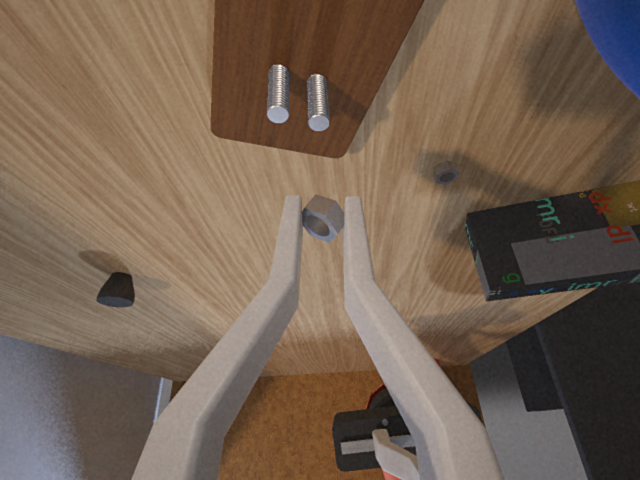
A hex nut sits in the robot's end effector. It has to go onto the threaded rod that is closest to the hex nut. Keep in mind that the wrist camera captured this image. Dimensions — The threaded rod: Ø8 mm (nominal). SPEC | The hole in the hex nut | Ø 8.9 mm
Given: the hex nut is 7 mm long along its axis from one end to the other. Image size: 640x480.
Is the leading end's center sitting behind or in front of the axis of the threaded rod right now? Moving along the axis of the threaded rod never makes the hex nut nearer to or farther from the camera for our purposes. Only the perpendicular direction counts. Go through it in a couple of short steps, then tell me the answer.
Leading end at x=328, y=211, threaded rod at x=319, y=123
Gap along the axis ≈ 36.8 mm
Pushed straight on, it lands at x=322, y=128
Its miss has a component of 5.2 px away from the viewer
Scale that way ≈ 2.11 px/mm
Offset = 5.2 / 2.11 = 2.5 mm
Final answer: behind
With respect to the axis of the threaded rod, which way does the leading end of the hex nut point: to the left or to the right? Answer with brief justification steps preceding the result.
Leading end at x=328, y=211
10 mm back along its center line: x=311, y=233
If it were straight, that would be at x=330, y=239
The difference has a component of 18.1 px to the left
At about 3.3 px/mm, that's 18.1 / 3.3 = 5.5 mm
Its tail end leans asin(5.5 / 10) = 33° that way, so its leading end points to the right
Final answer: right
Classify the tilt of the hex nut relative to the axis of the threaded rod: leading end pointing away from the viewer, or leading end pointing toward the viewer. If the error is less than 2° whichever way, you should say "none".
away
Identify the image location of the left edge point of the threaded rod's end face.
x=308, y=124
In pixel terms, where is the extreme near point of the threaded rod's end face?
x=318, y=115
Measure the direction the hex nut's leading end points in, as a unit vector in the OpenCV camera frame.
[0.52, -0.70, 0.50]
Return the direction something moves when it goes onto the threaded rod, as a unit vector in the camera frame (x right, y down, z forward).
[-0.04, -0.87, 0.49]
